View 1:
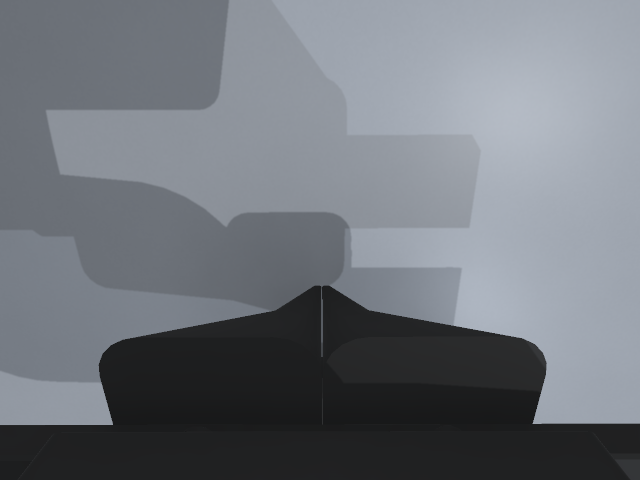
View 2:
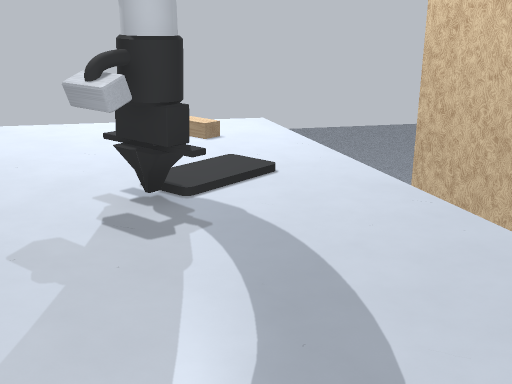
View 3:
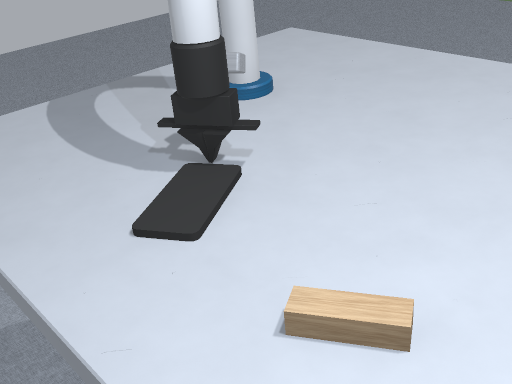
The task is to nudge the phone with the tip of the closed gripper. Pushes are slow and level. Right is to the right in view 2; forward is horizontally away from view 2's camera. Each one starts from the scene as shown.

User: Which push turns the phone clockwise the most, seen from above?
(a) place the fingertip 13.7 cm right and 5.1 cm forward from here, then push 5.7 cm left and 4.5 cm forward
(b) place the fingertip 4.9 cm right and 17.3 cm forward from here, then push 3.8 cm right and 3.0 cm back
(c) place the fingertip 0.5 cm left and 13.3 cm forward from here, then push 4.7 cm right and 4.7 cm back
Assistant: (b)

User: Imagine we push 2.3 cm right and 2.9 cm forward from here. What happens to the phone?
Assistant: It slides along with almost no turn.

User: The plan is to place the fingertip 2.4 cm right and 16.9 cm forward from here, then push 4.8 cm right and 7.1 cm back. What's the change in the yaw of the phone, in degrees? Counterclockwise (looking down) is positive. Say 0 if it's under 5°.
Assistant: -22

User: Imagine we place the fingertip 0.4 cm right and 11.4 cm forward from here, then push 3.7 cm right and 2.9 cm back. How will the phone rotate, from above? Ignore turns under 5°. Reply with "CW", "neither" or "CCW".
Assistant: neither

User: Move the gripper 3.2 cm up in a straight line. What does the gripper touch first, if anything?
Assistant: Nothing

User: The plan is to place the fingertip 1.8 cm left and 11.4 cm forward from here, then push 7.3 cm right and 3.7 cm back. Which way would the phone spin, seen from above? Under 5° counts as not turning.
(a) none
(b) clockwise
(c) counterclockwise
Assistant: a
